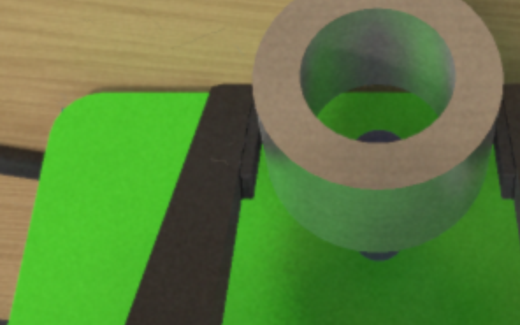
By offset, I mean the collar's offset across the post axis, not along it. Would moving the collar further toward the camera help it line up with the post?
Yes

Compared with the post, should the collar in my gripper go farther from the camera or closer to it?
It should go closer to the camera.
